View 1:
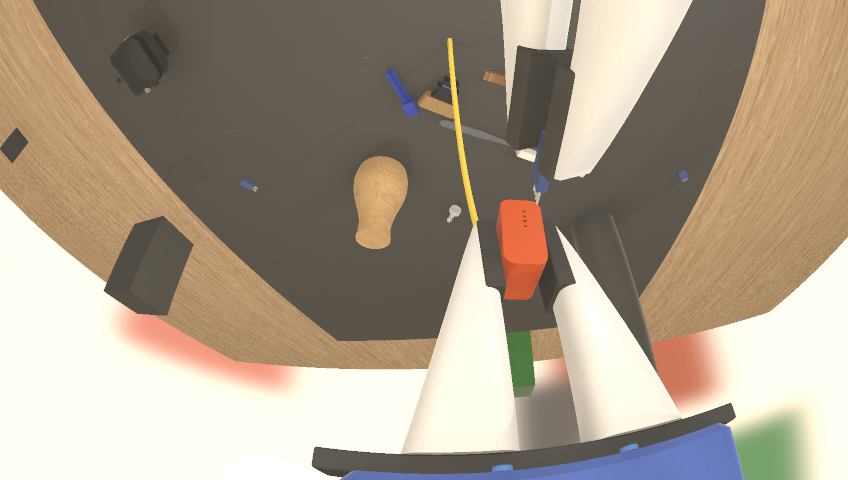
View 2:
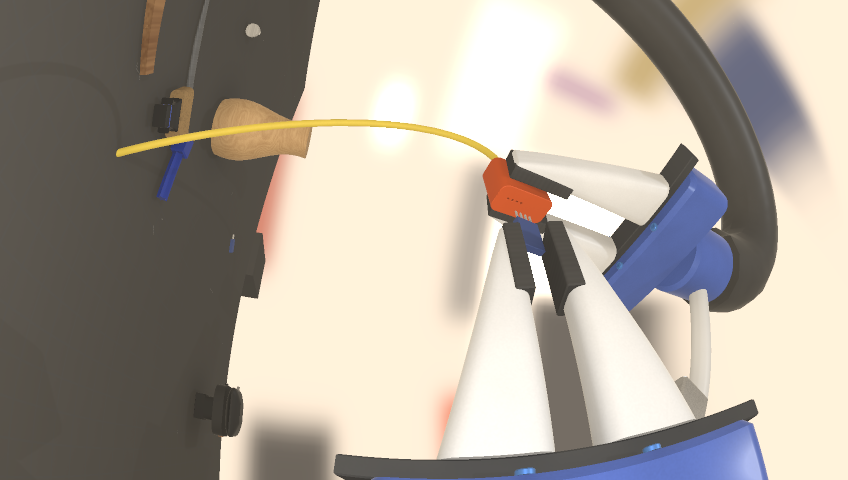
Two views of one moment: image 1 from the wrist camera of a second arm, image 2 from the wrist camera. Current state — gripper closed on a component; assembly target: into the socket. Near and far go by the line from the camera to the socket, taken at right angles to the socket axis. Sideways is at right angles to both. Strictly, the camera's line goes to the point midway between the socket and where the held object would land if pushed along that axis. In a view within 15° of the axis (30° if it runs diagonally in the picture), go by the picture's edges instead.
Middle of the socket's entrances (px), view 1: [524, 218]
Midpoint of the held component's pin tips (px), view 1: [535, 196]
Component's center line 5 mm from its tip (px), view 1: [538, 185]
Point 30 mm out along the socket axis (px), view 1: [539, 155]
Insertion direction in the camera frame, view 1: [0.04, 0.64, 0.76]
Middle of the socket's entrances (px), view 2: [514, 201]
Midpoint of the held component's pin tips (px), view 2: [522, 214]
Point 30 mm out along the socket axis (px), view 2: [530, 246]
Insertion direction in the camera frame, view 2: [-0.03, -0.70, 0.71]
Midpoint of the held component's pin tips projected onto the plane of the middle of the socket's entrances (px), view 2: [516, 198]
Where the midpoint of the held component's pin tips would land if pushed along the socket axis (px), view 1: [529, 218]
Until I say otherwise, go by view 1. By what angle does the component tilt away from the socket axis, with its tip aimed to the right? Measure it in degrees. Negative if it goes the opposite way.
0
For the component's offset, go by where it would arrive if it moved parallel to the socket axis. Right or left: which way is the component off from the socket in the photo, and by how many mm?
Right, 2 mm
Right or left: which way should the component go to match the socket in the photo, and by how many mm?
Left, 2 mm
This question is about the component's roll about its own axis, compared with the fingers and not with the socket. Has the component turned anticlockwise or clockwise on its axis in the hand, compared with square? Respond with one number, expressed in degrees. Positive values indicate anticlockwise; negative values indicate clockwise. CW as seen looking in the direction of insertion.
-28
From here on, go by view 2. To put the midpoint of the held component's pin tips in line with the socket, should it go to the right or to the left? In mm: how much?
Left, 1 mm
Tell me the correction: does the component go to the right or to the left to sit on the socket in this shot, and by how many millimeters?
To the left, 1 millimeter
